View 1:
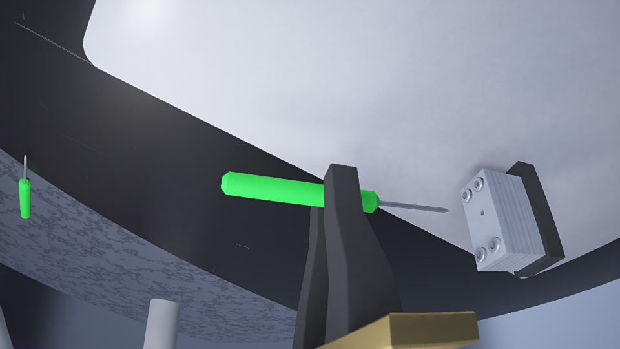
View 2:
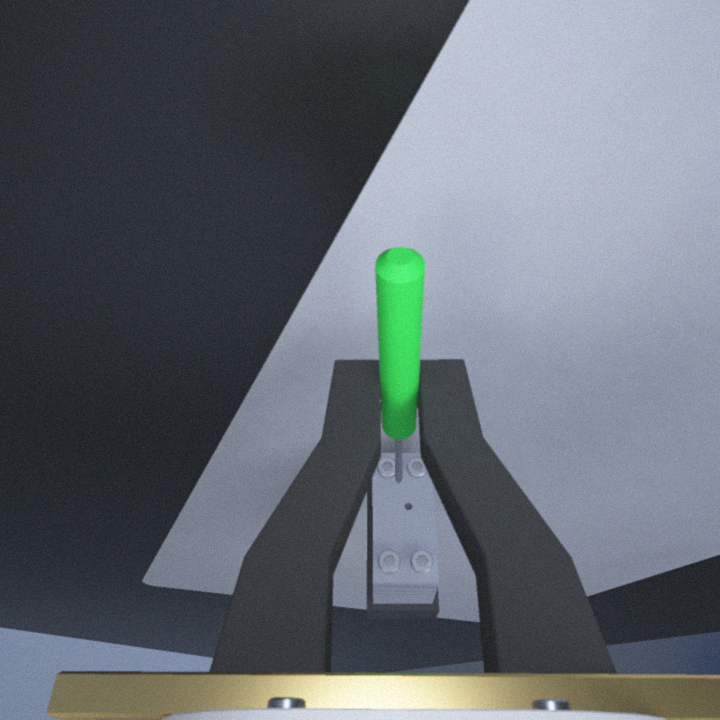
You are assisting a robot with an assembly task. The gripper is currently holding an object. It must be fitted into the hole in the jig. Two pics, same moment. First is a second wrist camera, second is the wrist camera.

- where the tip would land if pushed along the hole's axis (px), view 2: [397, 503]
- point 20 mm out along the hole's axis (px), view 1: [445, 207]
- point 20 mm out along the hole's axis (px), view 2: [411, 480]
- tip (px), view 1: [449, 211]
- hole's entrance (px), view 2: [408, 506]
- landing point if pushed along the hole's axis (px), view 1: [477, 214]
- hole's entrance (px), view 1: [482, 212]
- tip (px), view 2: [398, 483]
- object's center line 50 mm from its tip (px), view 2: [399, 391]
